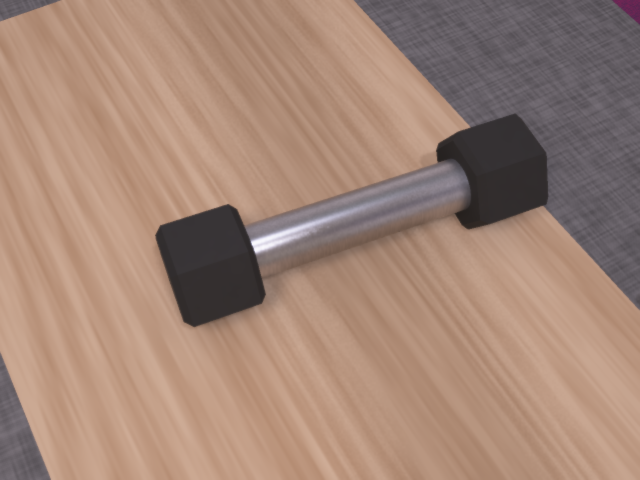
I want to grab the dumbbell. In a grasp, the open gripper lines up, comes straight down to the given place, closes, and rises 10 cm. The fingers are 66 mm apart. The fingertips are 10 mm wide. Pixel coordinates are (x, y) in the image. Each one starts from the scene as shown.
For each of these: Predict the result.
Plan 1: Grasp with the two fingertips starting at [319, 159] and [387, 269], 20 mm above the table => It's held firmly, and lifts cleanly.
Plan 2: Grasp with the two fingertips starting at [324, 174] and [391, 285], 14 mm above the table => It's held firmly, and lifts cleanly.
